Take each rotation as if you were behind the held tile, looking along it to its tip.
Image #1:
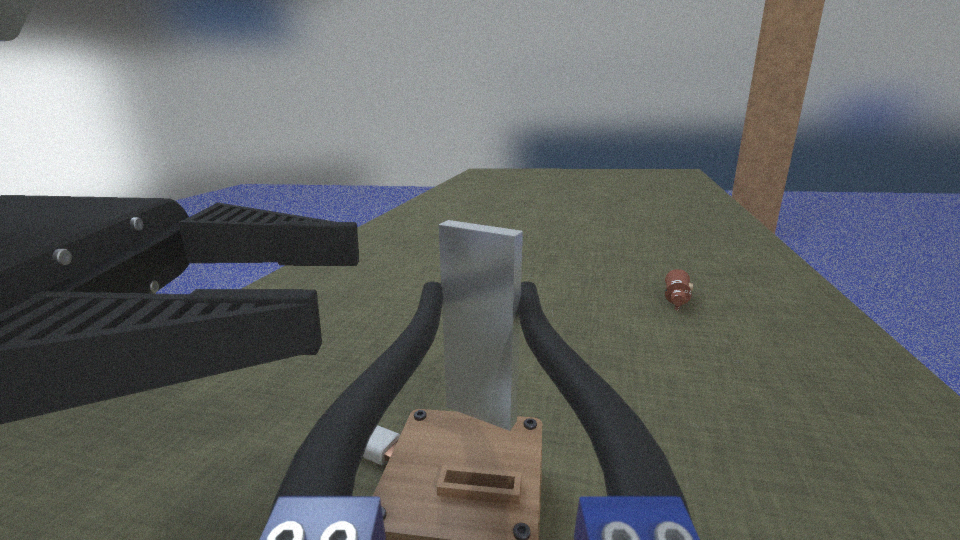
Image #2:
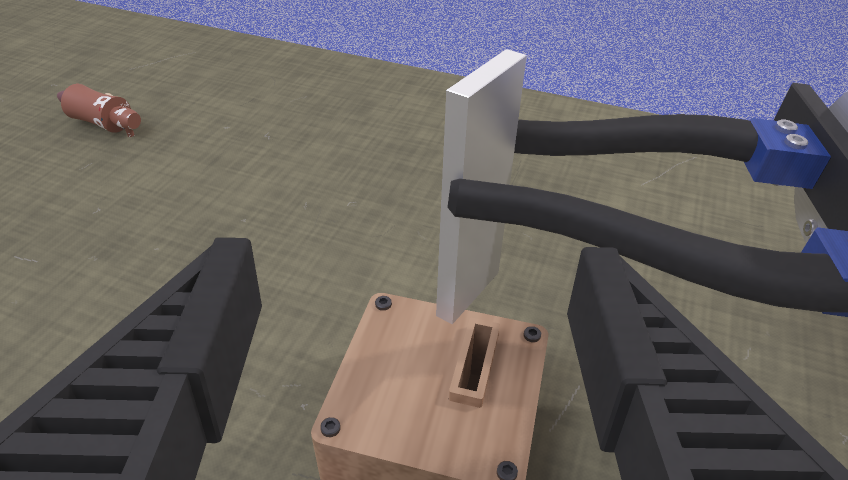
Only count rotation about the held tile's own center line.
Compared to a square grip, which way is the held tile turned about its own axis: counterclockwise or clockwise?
clockwise
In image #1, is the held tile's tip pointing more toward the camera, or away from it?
away
